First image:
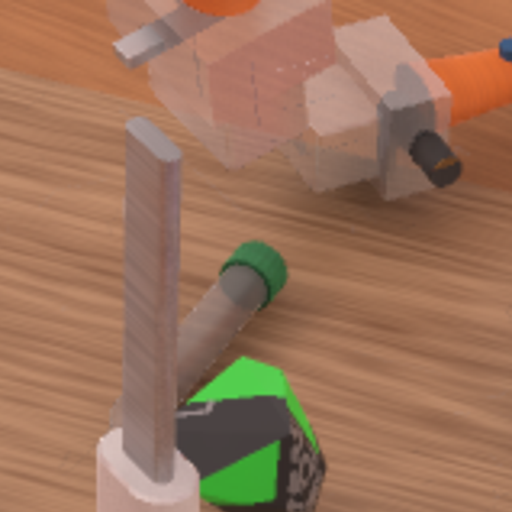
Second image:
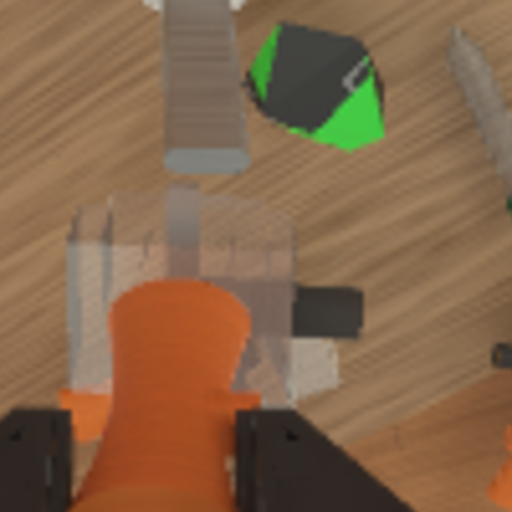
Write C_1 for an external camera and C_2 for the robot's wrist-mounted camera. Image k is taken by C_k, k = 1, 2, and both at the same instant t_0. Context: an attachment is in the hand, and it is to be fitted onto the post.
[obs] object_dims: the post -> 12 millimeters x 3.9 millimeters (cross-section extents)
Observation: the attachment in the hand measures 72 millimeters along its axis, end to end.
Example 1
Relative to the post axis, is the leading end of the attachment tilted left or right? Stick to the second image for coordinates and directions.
right
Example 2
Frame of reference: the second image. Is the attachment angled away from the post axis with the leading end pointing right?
yes
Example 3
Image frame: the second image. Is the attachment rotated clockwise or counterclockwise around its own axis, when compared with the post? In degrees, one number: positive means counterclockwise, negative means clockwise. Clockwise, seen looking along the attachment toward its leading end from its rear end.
0
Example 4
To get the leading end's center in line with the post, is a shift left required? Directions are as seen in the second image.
no
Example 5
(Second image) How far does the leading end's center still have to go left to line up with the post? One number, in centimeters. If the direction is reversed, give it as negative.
-0.3
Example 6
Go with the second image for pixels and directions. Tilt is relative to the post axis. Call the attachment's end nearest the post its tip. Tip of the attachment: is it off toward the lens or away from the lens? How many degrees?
Away from the lens, 11°
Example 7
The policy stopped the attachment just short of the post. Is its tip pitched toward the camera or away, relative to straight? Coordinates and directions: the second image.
Its tip is pitched away from the camera.
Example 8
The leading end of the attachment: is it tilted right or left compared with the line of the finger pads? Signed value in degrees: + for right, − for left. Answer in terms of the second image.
4
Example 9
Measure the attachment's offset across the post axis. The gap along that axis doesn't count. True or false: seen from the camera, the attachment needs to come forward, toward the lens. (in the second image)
True
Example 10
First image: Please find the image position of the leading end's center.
[229, 109]
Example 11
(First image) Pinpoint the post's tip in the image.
[153, 139]
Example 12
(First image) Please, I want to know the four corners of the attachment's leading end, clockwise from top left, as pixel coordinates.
[148, 88], [227, 45], [311, 129], [231, 174]
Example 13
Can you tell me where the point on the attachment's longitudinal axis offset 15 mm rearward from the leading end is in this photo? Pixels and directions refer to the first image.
[220, 34]
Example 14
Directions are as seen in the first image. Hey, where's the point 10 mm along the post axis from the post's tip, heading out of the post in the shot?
[154, 82]
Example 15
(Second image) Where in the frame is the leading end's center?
[189, 239]
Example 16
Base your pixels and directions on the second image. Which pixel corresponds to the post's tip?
[206, 160]
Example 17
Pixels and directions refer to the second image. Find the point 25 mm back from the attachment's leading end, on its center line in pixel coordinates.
[179, 318]
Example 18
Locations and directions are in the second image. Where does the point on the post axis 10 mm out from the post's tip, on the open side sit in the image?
[209, 199]
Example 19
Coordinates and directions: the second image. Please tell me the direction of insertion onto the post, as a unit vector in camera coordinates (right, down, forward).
[0.00, -0.69, 0.72]
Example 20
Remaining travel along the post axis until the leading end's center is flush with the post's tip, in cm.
0.2 cm
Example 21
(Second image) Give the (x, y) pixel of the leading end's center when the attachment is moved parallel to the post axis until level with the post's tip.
[189, 231]
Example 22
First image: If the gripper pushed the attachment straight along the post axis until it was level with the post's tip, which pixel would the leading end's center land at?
[229, 121]
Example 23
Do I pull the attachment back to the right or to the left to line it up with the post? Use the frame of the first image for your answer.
left
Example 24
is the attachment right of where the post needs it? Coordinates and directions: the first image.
yes
